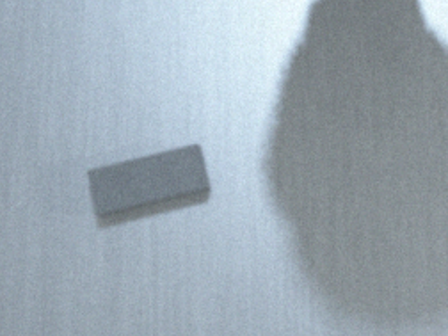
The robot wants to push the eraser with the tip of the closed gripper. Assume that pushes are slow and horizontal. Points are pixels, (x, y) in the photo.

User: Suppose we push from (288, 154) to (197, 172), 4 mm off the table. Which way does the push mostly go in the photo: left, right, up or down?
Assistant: left

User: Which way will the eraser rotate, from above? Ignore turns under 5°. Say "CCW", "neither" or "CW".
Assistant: neither
